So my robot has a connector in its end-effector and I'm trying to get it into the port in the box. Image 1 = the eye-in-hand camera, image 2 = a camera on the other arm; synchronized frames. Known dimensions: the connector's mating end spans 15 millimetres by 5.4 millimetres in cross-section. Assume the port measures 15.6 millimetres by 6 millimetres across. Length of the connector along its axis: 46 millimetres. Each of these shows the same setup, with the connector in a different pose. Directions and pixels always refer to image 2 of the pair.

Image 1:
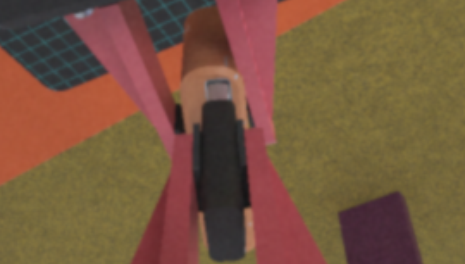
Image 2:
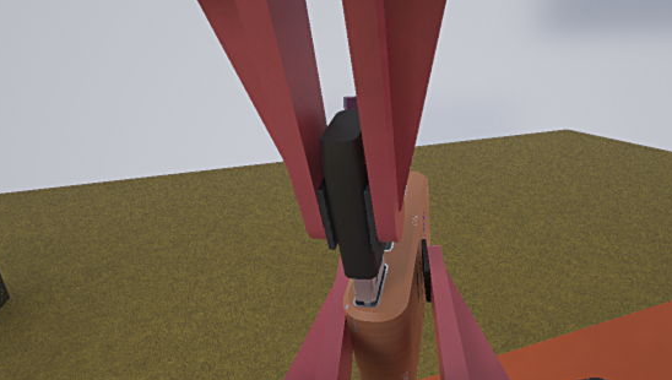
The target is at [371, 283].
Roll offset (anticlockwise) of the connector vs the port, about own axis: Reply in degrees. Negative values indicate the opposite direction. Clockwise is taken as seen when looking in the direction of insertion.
0.0
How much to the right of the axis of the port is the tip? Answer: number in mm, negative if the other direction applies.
0.0
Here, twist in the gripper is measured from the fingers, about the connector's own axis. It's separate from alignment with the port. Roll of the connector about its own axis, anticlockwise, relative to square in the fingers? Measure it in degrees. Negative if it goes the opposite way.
0.0
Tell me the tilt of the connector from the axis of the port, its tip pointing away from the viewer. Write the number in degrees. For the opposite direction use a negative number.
0.0
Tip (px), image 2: [371, 281]

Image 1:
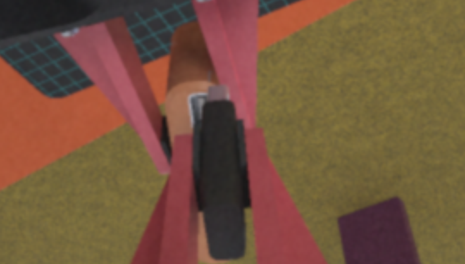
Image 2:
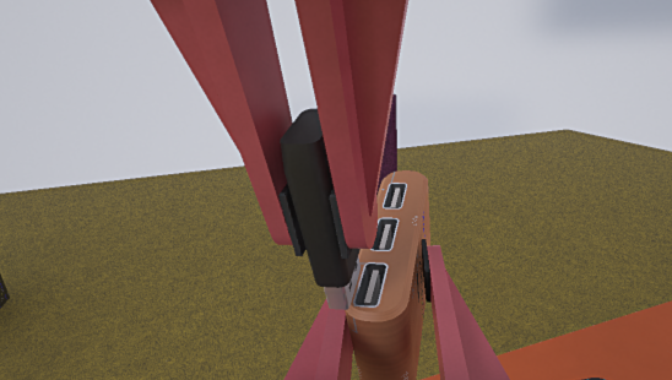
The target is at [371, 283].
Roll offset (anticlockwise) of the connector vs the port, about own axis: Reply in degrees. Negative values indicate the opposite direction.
0.8
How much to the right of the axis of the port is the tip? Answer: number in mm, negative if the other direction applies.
-6.9
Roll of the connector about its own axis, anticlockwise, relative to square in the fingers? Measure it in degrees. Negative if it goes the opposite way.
0.8
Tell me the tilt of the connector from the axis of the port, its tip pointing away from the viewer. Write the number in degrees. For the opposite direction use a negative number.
1.0
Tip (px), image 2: [345, 287]

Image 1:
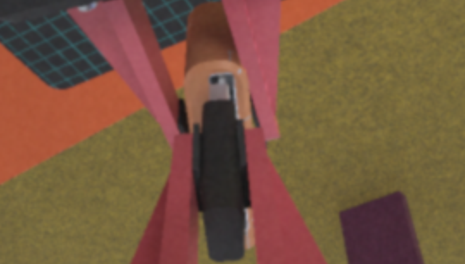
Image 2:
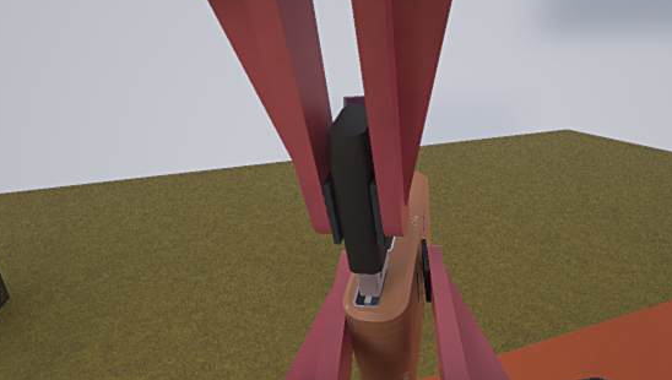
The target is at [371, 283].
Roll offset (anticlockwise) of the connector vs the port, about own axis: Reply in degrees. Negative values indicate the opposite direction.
0.0
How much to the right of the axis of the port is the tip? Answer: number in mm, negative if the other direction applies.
1.3
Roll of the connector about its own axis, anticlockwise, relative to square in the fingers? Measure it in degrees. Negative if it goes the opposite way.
0.0
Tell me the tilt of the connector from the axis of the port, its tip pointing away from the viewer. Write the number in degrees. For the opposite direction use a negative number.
0.1
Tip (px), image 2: [375, 276]

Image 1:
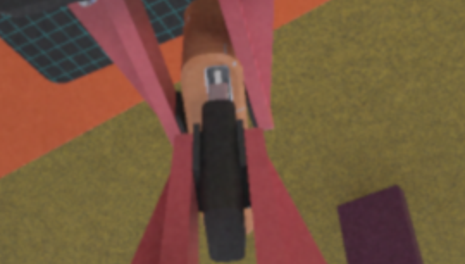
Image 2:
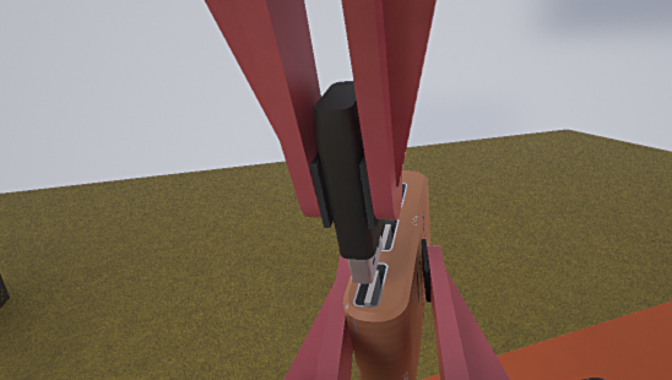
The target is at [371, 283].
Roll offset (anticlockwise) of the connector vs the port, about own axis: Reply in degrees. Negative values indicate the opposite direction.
0.0
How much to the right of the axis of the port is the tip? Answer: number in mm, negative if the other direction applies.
-0.1
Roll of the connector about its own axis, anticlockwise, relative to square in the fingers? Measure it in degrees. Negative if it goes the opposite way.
0.0
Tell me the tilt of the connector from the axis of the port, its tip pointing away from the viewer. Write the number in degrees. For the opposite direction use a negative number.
0.0
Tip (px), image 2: [368, 263]
